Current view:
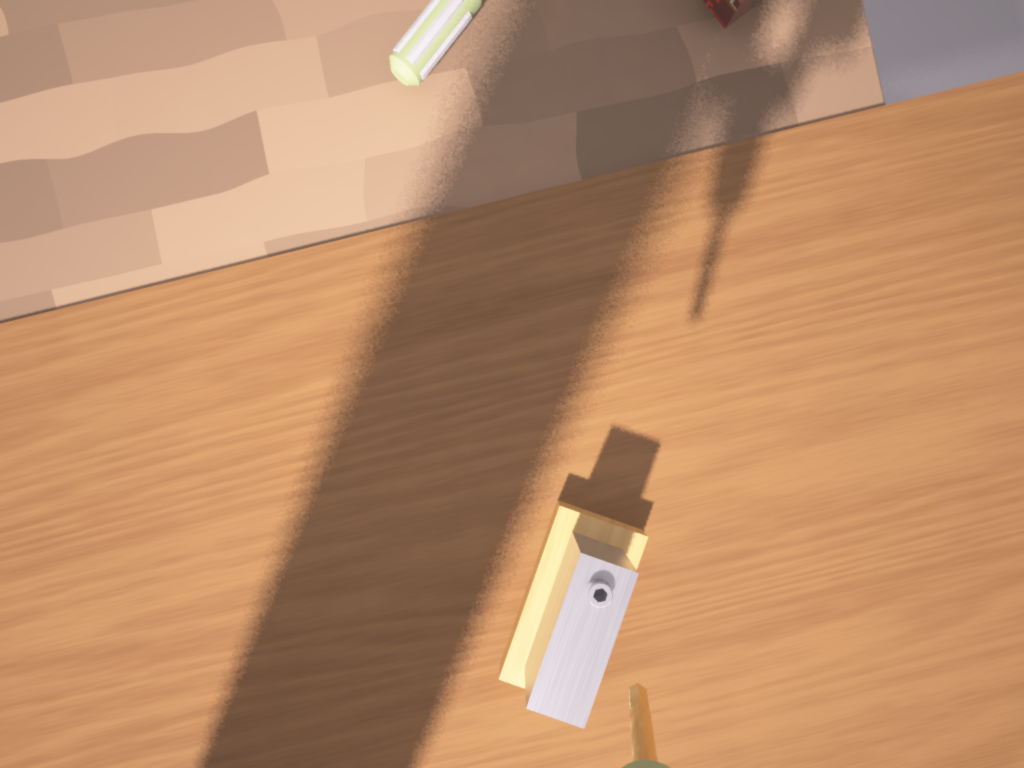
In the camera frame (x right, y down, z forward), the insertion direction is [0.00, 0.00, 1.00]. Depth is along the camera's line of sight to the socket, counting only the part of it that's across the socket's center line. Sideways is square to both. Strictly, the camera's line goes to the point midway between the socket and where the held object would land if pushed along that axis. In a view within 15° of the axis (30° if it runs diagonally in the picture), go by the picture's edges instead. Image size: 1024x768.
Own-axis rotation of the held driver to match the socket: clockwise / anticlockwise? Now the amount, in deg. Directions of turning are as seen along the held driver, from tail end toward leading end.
19° clockwise
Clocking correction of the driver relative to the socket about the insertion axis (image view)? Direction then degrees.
CW 19 deg
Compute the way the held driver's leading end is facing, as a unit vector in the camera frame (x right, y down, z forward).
[0.17, 0.06, 0.98]
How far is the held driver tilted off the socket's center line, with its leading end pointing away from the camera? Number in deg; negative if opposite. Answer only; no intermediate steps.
7
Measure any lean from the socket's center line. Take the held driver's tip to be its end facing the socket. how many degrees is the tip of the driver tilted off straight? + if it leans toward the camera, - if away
-7°
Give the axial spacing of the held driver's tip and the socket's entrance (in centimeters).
5.07
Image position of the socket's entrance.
(600, 595)
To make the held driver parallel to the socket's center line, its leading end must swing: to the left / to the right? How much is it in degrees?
8° left
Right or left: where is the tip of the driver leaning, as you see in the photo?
right
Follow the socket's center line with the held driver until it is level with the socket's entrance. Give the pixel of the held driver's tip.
(603, 607)
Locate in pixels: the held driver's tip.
(637, 692)
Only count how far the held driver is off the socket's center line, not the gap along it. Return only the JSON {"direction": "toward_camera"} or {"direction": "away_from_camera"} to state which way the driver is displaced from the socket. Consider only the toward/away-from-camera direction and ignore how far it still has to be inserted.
{"direction": "away_from_camera"}
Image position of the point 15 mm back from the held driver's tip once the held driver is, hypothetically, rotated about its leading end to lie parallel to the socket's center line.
(653, 731)
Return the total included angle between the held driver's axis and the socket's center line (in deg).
10
